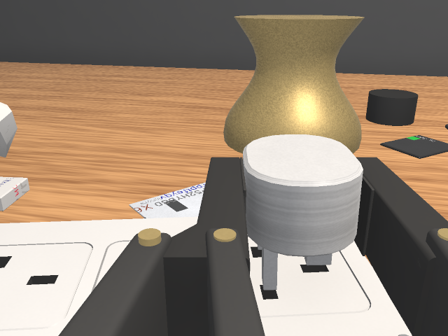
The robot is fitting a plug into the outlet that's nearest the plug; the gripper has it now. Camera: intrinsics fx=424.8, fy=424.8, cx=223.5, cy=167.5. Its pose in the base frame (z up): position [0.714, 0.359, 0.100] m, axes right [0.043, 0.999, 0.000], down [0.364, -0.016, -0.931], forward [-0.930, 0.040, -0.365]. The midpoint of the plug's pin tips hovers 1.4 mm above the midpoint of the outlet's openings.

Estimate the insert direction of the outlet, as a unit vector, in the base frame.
[0.00, 0.00, -1.00]
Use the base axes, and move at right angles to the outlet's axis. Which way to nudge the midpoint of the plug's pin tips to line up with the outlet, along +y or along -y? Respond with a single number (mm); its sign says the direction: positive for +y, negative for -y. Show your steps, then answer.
Move right ≈ -0.8 mm, along [0.23, 0.97, 0.00]
Move farther from the camera ≈ -1.5 mm, along [-0.97, 0.23, 0.00]
y: -0.8 × 0.97 + -1.5 × 0.23 = -1.1 mm
So: -1.1
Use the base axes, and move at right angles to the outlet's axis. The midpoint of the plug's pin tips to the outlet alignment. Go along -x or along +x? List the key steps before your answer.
Move right ≈ -0.8 mm, along [0.23, 0.97, 0.00]
Move farther from the camera ≈ -1.5 mm, along [-0.97, 0.23, 0.00]
x: -0.8 × 0.23 + -1.5 × -0.97 = 1.3 mm
So: +x
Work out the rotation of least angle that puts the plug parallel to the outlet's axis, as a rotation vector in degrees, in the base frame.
[-1, 0, 0]
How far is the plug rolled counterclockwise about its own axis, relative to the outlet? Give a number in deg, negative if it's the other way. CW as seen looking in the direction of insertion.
-4
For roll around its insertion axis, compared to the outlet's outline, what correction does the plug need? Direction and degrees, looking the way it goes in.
Counterclockwise 4°
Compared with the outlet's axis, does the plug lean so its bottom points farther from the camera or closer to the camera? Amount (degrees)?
0°
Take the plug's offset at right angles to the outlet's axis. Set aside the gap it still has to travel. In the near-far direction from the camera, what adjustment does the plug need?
Move it nearer the camera.
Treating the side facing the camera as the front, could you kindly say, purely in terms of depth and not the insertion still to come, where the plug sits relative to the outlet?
Behind it
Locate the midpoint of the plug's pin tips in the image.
[294, 263]
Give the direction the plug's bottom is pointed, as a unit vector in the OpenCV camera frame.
[0.03, 0.93, 0.37]
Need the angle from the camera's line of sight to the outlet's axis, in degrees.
56
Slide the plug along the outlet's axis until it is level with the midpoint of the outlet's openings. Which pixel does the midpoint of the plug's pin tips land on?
[294, 266]
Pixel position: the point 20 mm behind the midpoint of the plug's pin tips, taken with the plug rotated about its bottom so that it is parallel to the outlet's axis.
[298, 208]
